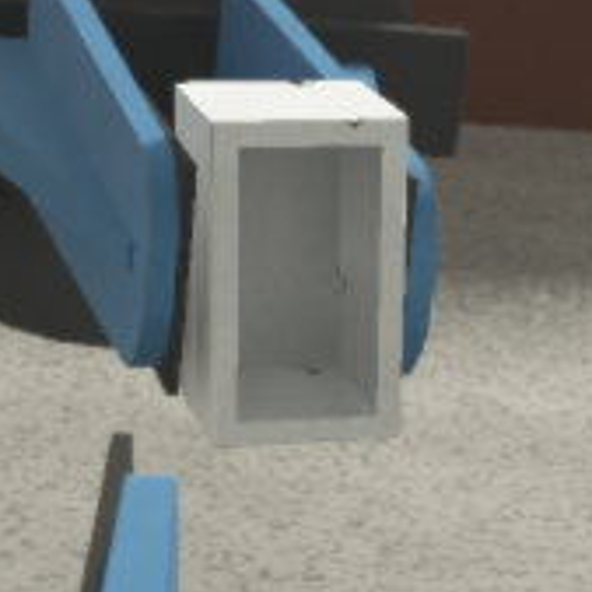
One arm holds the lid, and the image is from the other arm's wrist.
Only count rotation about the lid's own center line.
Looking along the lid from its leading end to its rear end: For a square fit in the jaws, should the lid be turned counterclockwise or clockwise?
Clockwise
